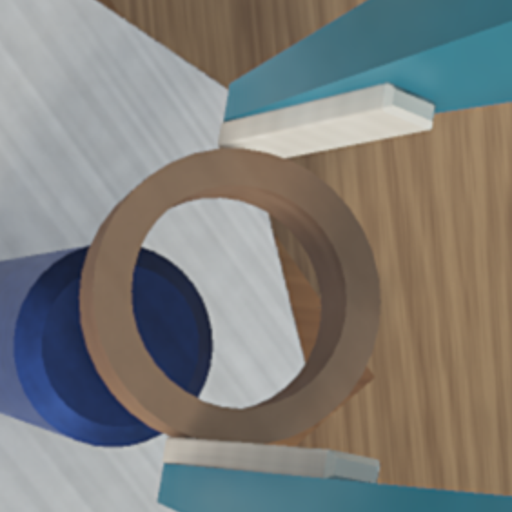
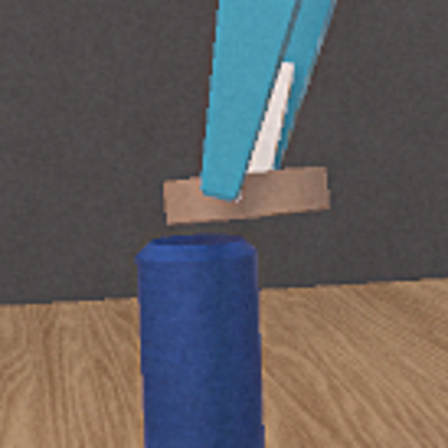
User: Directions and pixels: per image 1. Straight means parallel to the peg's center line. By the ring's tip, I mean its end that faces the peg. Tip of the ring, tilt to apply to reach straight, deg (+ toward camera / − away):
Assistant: 4°

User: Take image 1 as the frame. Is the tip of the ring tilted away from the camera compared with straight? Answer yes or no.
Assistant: yes

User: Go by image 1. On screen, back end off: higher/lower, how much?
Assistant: Higher, 6°

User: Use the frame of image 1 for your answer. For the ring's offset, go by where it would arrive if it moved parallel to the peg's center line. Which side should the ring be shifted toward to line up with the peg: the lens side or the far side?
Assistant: the lens side

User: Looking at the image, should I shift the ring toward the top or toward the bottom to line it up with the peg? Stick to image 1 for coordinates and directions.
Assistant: Shift it toward the bottom of the image.
